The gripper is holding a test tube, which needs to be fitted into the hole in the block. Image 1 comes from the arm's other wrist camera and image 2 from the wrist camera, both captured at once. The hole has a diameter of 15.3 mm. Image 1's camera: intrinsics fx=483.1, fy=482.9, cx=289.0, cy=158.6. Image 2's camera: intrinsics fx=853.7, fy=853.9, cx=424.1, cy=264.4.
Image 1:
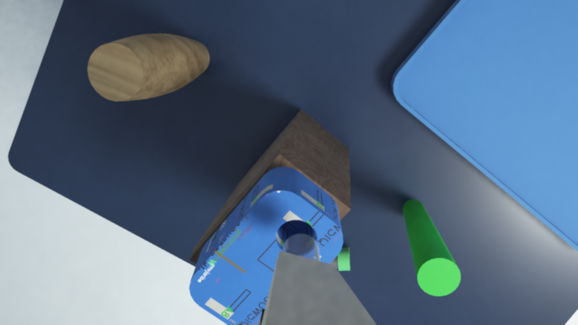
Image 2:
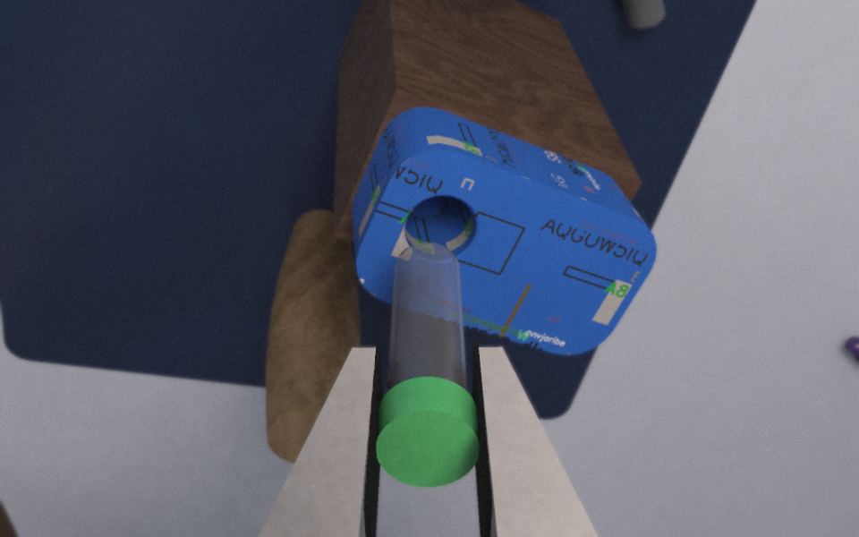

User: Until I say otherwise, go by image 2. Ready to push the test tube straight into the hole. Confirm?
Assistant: No. Swing the test tube's tail end 6.7° right, pivoting on its leading end. Shift the test tube 4.6 mm right and 1.5 mm away from the camera. Then guide it straight in.
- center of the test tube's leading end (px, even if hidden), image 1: (300,249)
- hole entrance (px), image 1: (295,238)
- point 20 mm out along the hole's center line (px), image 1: (295,267)
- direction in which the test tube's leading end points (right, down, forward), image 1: [0.01, -0.22, 0.97]
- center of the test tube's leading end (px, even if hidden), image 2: (426,267)
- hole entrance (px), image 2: (440,230)
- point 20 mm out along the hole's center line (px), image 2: (454,278)
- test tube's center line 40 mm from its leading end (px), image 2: (427,405)
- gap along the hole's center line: 16.0 mm
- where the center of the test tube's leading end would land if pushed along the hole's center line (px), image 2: (418,229)
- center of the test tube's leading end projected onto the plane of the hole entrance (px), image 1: (300,227)
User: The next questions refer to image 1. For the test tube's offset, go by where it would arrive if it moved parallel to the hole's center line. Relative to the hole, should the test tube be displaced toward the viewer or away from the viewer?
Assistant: Away from the viewer
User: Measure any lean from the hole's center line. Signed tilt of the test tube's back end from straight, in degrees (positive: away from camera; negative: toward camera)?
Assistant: -6.7°
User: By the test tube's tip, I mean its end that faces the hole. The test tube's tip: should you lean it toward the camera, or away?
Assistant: toward
